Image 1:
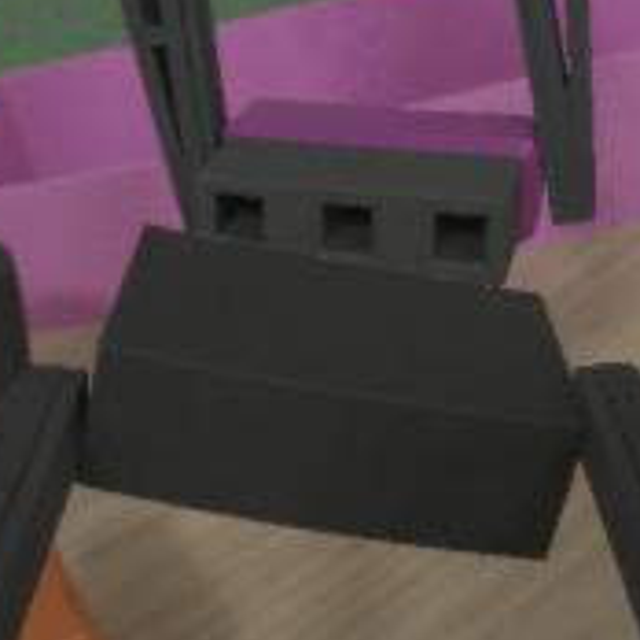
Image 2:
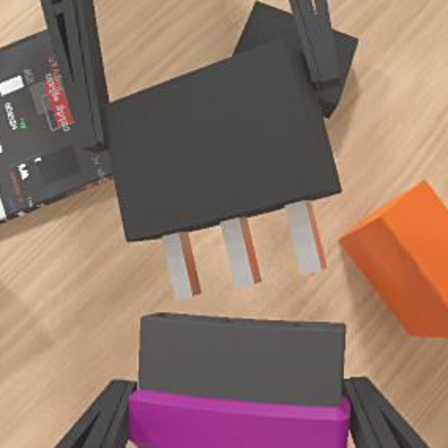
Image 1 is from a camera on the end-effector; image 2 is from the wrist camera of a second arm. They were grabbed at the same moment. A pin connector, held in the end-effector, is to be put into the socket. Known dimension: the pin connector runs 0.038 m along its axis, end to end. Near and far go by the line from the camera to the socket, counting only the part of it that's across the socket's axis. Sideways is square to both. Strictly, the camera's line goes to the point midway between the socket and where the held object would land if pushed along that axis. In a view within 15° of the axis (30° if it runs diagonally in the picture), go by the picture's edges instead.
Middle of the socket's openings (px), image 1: (345, 232)
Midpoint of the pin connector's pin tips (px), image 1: (330, 275)
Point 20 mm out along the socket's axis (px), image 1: (291, 319)
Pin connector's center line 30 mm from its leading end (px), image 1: (330, 417)
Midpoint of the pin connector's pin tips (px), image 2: (248, 285)
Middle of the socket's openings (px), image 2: (244, 321)
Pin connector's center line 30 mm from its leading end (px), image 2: (210, 119)
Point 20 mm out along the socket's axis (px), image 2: (249, 204)
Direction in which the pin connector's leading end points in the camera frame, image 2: [0.22, 0.95, -0.23]
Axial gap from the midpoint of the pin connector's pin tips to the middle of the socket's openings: 6 mm
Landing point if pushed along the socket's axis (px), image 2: (247, 320)
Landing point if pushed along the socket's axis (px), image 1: (345, 250)
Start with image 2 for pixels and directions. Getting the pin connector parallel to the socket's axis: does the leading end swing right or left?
Left
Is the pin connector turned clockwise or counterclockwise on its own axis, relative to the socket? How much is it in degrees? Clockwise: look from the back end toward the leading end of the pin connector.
Clockwise, 11°
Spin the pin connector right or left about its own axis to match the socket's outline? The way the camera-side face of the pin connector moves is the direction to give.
Right
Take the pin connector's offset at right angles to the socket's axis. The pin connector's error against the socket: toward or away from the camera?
Away
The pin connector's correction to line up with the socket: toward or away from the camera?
Toward
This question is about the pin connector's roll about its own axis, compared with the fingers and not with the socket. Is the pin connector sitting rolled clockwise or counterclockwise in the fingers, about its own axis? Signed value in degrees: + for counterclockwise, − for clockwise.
-11
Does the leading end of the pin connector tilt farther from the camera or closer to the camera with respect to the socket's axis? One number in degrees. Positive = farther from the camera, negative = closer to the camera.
+1
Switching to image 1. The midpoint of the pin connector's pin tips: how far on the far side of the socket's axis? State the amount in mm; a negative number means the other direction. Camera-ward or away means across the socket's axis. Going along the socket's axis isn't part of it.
+2
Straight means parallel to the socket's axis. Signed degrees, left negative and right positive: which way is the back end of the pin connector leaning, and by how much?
+11°
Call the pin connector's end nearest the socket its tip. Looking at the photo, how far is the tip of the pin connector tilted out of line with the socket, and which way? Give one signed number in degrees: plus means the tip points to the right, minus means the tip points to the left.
-11°
